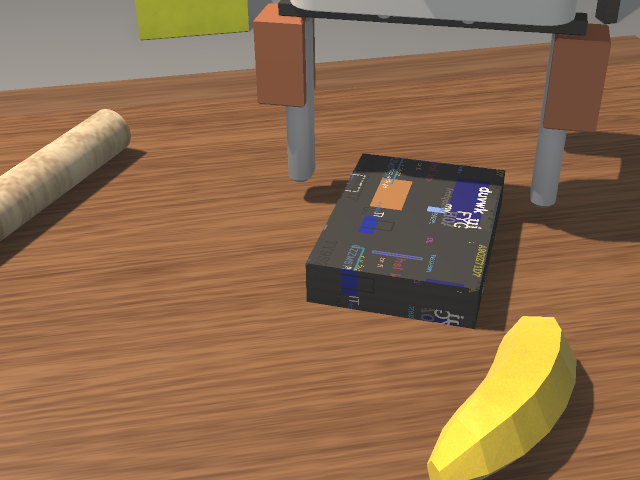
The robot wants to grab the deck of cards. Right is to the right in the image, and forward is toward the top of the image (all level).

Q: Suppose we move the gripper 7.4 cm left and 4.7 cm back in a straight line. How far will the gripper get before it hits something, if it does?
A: About 1.9 cm
